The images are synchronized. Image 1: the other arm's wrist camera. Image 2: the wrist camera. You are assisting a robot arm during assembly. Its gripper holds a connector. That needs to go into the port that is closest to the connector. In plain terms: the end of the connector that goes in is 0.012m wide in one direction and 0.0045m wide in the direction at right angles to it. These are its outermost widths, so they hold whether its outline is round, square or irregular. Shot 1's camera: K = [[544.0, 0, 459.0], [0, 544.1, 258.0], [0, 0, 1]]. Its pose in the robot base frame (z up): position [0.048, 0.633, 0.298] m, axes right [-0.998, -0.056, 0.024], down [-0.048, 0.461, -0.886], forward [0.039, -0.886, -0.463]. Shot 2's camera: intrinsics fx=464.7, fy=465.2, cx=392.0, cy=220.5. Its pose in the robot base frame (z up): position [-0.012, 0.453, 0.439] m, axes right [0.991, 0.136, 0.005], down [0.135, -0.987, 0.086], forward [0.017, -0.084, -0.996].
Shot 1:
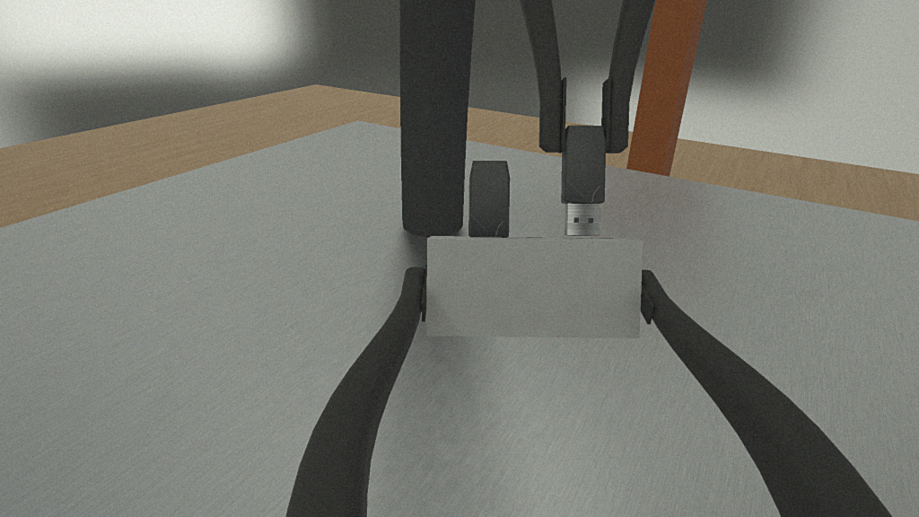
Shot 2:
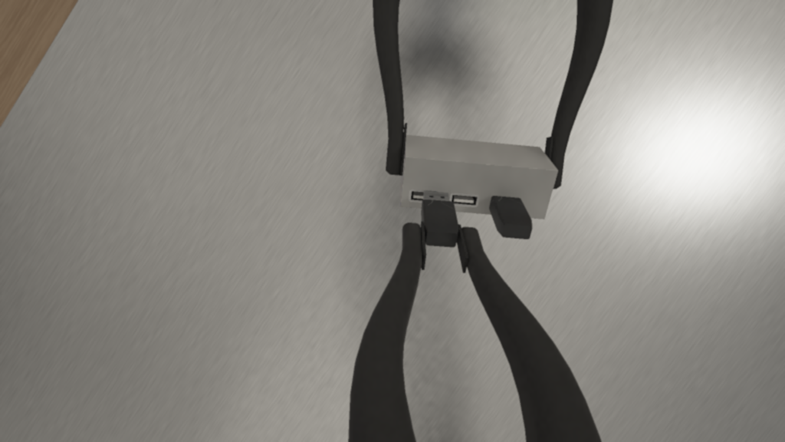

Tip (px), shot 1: [581, 235]
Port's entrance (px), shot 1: [596, 238]
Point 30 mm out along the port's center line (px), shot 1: [598, 156]
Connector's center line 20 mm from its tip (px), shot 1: [582, 181]
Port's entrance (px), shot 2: [423, 196]
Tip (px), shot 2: [435, 195]
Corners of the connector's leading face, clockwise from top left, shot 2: [423, 190], [448, 192], [447, 200], [422, 198]
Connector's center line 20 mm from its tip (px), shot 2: [438, 216]
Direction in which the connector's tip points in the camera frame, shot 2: [0.02, -0.50, 0.87]
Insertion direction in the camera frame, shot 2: [0.02, -0.48, 0.88]
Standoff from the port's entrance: 0.9 mm
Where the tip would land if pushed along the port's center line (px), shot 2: [435, 194]
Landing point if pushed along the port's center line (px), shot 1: [581, 238]

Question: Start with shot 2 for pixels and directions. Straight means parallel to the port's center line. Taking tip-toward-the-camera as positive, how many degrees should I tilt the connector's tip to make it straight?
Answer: -2 degrees

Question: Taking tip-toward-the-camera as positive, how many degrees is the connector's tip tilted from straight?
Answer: 2 degrees

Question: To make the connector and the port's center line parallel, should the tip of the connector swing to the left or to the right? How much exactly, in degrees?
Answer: 0 degrees

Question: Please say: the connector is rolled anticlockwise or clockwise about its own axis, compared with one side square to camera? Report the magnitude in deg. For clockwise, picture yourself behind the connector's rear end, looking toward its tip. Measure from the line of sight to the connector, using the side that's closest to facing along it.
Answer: 14 degrees clockwise

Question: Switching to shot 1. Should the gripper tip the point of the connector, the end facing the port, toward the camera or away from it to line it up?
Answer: Away from it
